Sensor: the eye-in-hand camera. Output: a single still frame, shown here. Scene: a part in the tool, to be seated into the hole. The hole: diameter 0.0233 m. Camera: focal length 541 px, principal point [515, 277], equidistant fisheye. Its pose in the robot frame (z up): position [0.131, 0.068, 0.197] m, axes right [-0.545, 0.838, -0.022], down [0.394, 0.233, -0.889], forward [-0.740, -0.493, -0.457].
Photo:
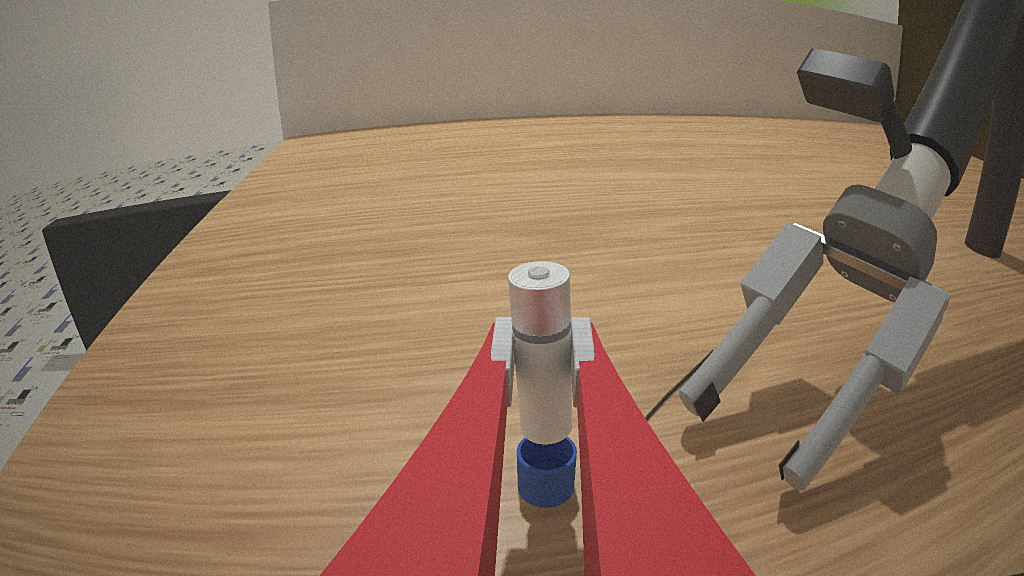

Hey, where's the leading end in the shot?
[546, 427]

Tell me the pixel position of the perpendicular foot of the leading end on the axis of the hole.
[547, 418]

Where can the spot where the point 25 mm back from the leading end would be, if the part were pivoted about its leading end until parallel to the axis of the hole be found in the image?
[547, 379]

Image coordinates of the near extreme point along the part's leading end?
[545, 445]

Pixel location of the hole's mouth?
[546, 450]

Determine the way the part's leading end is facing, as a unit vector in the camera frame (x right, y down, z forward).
[0.07, 0.89, 0.46]

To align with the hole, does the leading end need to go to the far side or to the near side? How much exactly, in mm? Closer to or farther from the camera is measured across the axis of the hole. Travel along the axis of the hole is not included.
5.6 mm to the far side

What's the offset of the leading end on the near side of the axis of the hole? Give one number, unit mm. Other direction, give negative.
5.6

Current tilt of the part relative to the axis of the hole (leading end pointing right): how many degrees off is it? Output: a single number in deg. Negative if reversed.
3

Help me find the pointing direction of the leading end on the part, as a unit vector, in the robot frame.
[-0.02, 0.04, -1.00]

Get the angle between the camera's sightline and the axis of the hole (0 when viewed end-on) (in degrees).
44

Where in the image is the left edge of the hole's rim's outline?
[520, 450]

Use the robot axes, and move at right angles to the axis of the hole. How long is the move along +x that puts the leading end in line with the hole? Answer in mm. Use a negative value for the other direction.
-5.1

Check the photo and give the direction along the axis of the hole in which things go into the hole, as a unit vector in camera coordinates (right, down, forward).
[0.02, 0.89, 0.46]

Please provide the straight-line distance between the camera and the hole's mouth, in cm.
24.1 cm

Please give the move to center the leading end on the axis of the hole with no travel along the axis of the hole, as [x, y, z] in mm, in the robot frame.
[-5.1, -2.4, 0.0]

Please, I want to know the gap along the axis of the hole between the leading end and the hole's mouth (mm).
19.6

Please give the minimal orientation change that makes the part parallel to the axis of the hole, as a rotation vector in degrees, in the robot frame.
[-2, -1, 0]

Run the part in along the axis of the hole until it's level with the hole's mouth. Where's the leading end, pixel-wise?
[545, 459]

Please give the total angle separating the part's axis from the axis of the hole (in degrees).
3
